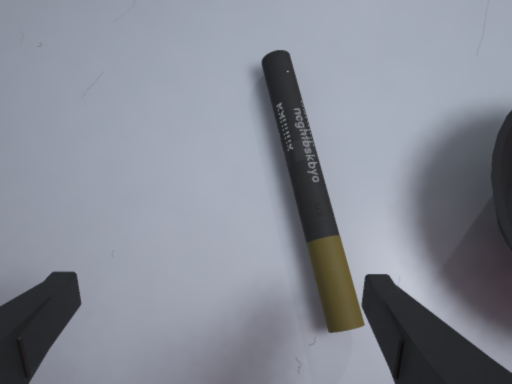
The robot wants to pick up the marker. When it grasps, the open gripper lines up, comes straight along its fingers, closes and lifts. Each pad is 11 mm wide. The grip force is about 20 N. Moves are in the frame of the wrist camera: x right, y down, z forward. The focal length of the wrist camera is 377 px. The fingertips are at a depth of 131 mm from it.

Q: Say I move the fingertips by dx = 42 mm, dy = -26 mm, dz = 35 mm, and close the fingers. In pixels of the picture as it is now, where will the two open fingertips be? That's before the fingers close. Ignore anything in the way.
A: (212, 208) and (435, 210)

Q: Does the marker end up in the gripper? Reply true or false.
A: false
